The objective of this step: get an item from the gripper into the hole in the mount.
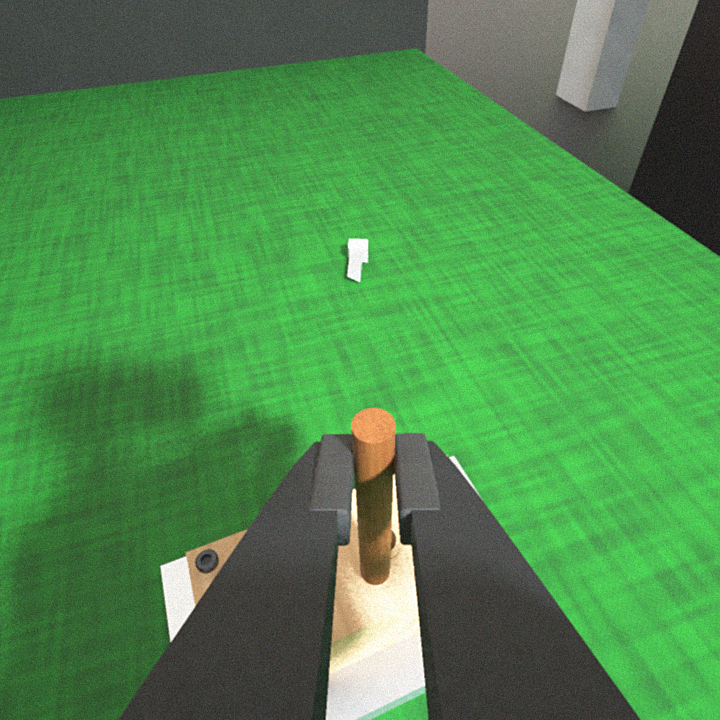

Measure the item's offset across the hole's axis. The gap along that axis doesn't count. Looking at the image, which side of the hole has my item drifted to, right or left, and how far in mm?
Left, 2.0 mm
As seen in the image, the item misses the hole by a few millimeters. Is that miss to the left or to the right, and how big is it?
To the left, 2.0 mm
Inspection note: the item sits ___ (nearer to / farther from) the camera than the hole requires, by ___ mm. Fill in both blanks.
Nearer to, 10.4 mm
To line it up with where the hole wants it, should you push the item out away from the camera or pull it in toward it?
Push out
